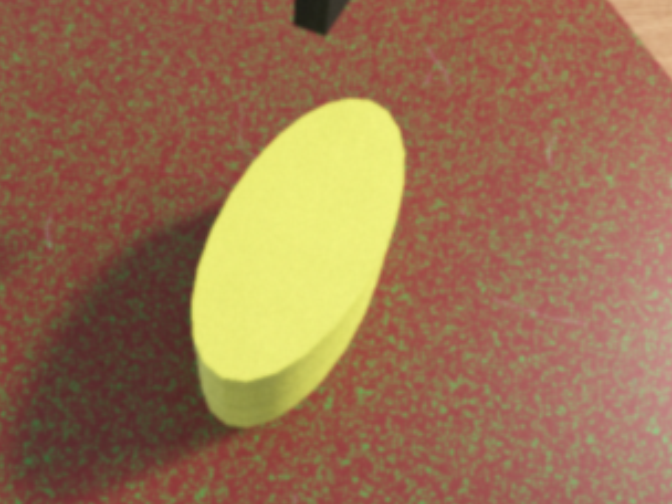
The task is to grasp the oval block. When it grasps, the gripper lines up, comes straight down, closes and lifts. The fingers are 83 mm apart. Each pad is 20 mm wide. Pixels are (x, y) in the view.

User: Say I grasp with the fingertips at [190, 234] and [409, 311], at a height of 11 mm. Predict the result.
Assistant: It's held firmly, and lifts cleanly.
